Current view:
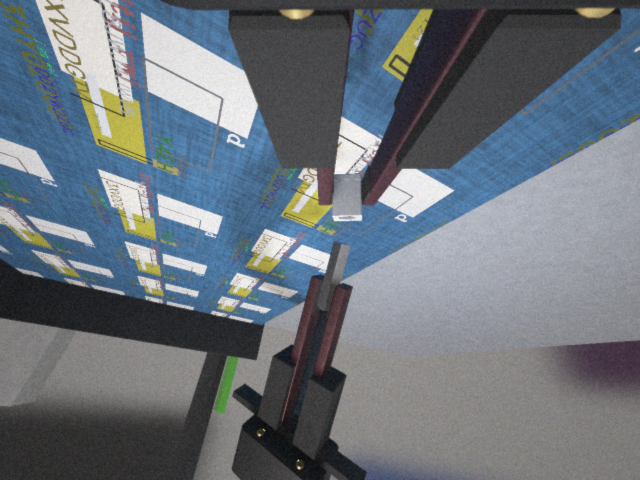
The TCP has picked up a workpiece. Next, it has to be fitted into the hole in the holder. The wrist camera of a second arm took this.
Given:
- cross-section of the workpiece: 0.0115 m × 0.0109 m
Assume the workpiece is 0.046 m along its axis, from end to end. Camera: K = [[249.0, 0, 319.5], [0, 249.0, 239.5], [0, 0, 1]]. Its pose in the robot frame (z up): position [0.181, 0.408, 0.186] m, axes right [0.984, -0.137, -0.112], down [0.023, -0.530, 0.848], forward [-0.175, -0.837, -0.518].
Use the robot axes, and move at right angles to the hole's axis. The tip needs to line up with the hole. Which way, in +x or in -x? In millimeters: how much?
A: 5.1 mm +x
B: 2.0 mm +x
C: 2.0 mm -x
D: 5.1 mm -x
A
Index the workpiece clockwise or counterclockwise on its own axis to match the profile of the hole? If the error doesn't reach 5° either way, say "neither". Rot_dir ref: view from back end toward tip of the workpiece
Clockwise
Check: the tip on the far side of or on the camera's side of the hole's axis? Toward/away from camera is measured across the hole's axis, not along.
Far side
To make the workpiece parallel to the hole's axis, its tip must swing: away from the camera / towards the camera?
Away
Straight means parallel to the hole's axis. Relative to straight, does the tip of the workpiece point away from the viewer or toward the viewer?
toward
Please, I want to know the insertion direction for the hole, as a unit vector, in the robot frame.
[-0.04, 0.44, -0.90]
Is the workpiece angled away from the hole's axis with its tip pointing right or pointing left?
Right
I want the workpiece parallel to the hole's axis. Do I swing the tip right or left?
Left
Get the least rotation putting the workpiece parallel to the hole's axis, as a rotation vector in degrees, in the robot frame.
[-9, 14, 7]
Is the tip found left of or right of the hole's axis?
Left
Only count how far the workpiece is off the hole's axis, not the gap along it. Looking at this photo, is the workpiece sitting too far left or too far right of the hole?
It's sitting too far left.
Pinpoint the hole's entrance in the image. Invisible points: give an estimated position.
[347, 218]
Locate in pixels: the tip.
[342, 243]
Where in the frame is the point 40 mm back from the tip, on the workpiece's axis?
[327, 299]
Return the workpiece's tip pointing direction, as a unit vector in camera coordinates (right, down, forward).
[0.25, -0.96, -0.10]
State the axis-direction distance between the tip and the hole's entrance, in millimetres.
12.1 mm
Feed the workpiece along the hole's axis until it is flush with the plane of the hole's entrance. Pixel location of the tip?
[342, 225]
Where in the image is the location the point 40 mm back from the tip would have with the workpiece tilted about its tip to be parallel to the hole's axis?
[342, 304]
